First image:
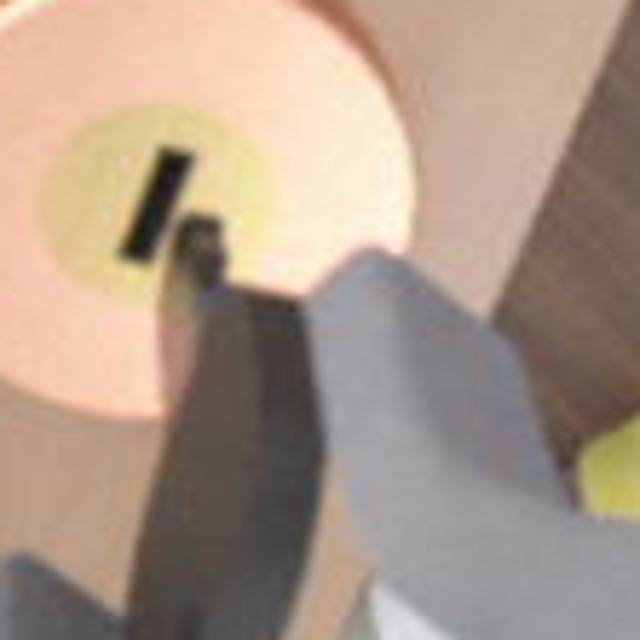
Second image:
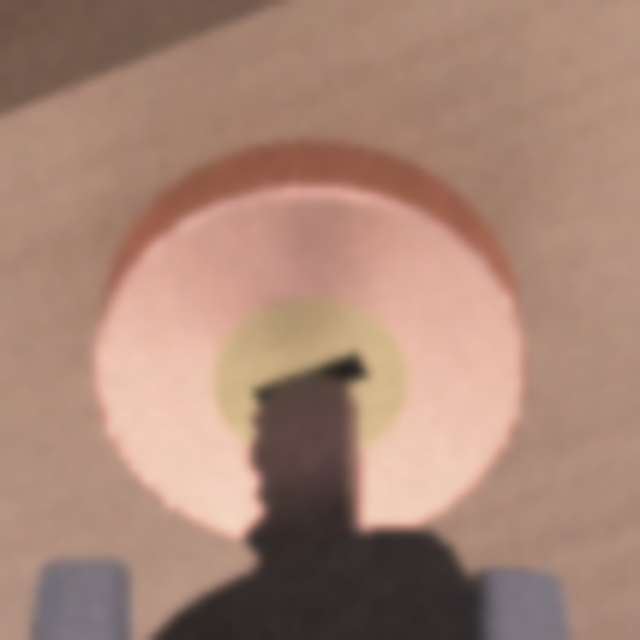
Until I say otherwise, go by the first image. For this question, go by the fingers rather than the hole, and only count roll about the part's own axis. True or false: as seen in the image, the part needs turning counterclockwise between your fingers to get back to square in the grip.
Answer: False

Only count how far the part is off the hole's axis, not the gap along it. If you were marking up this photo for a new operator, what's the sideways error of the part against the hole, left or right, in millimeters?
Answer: Right, 1.6 mm

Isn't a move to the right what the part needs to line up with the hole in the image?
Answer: No

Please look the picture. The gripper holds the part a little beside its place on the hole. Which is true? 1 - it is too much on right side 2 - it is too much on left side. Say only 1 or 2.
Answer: 1

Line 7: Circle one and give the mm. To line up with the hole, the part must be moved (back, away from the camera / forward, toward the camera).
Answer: Forward, toward the camera, 0.7 mm
